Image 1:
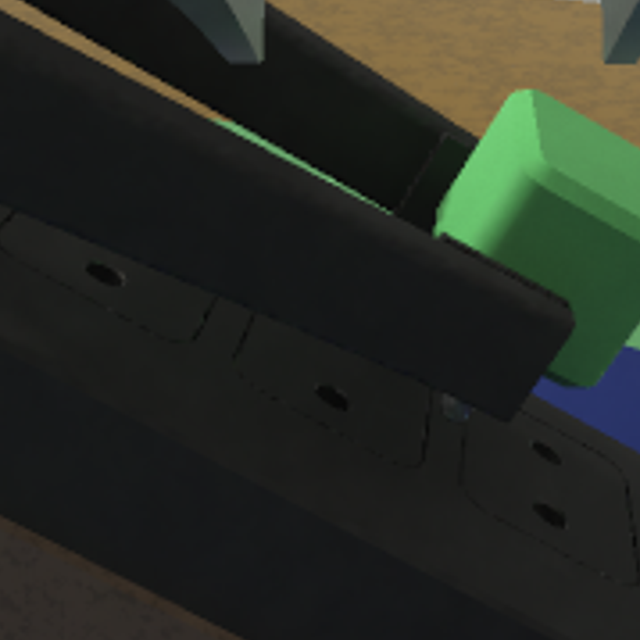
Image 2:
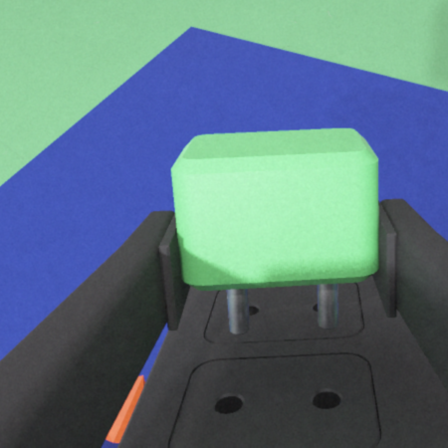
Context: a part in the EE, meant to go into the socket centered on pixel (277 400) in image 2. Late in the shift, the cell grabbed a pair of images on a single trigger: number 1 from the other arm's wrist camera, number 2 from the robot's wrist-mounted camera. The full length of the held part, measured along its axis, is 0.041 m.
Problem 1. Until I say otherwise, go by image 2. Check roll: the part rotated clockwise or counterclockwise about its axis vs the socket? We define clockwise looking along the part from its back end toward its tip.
counterclockwise
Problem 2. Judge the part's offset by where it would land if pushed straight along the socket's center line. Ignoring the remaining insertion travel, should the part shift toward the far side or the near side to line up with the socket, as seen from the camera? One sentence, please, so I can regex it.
It should shift toward the near side.
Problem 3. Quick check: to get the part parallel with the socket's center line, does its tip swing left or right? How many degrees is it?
right, 2°
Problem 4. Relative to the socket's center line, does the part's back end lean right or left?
right
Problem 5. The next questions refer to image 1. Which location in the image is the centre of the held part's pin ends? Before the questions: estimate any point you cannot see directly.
(450, 382)
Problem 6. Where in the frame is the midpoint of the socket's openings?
(341, 368)
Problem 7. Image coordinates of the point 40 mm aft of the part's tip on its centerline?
(598, 163)
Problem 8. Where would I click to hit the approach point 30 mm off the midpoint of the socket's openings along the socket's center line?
(442, 203)
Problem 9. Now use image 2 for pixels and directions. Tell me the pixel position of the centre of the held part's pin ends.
(284, 328)
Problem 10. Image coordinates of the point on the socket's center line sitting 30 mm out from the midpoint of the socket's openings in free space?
(265, 258)
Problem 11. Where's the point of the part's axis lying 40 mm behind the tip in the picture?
(275, 146)
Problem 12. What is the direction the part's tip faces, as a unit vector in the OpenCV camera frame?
[0.04, 0.97, 0.25]
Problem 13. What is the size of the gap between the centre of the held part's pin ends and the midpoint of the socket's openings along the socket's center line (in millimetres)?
7 mm
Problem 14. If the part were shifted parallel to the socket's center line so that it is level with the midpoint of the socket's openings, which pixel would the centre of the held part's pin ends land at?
(286, 356)
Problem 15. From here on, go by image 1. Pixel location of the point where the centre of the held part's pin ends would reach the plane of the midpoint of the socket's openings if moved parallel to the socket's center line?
(427, 418)
